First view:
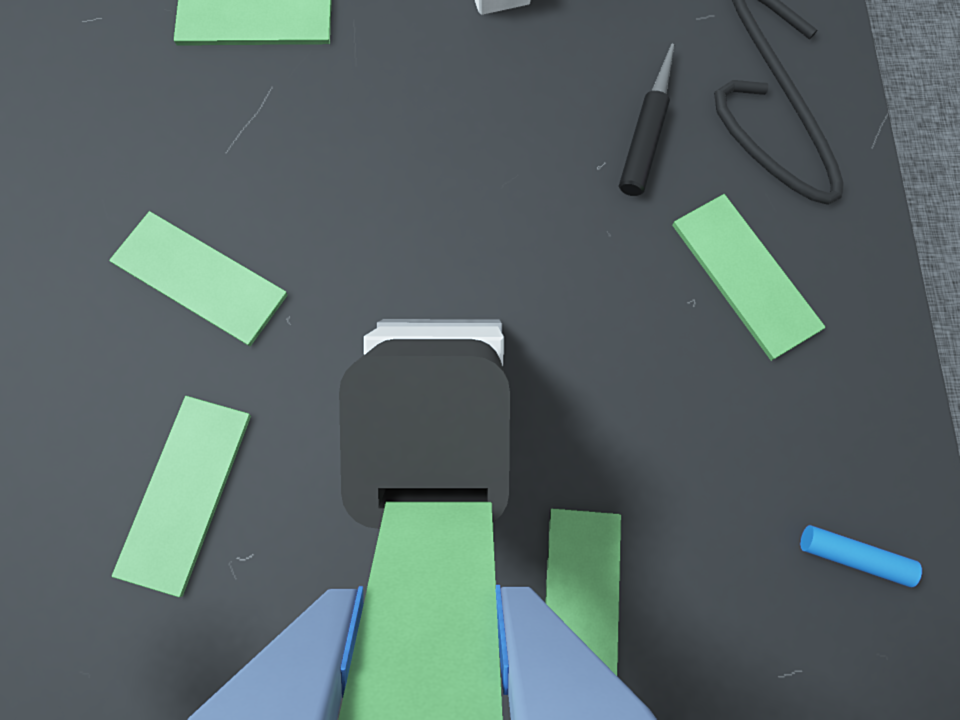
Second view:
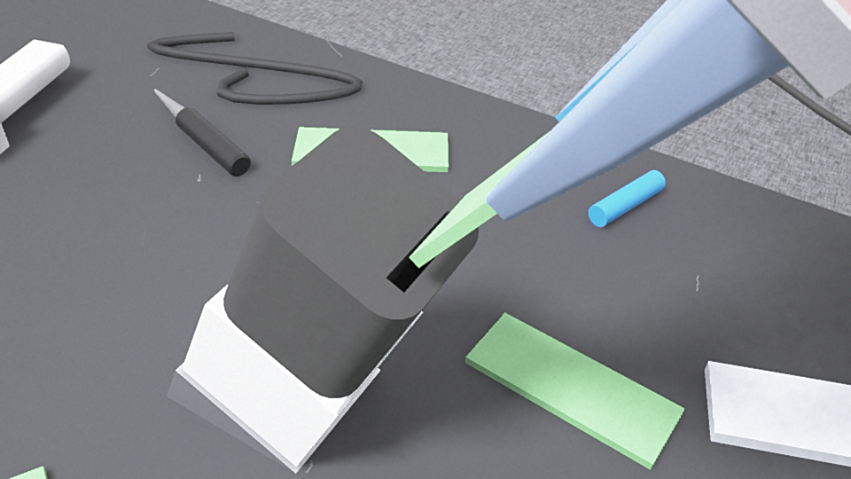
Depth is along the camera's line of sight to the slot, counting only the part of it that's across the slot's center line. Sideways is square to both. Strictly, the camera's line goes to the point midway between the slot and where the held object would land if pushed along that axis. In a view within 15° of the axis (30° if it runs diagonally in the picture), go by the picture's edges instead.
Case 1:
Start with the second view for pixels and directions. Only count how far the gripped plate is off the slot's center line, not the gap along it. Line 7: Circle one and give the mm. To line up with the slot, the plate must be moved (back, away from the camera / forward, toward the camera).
Forward, toward the camera, 1.7 mm
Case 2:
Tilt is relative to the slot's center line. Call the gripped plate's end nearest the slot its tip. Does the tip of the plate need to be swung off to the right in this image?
Yes.
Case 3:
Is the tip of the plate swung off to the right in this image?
No.
